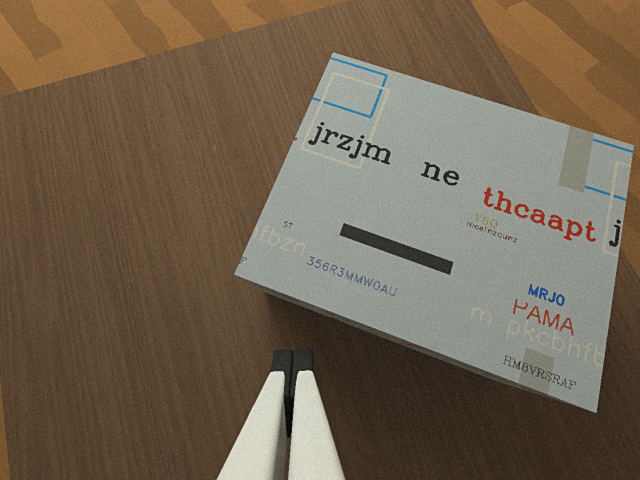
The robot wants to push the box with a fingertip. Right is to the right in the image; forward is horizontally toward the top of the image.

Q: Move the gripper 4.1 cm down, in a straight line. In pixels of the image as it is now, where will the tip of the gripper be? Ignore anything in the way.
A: (300, 357)

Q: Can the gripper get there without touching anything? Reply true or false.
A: true

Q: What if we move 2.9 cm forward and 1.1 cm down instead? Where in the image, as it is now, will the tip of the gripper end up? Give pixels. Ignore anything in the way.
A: (297, 295)

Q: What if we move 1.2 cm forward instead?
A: (295, 337)

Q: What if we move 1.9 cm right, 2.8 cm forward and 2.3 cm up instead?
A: (345, 291)

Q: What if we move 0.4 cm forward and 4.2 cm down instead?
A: (300, 348)

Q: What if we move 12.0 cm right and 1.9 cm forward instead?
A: (584, 319)

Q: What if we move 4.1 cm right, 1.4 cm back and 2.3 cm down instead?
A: (386, 393)

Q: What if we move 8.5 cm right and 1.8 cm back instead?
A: (516, 417)
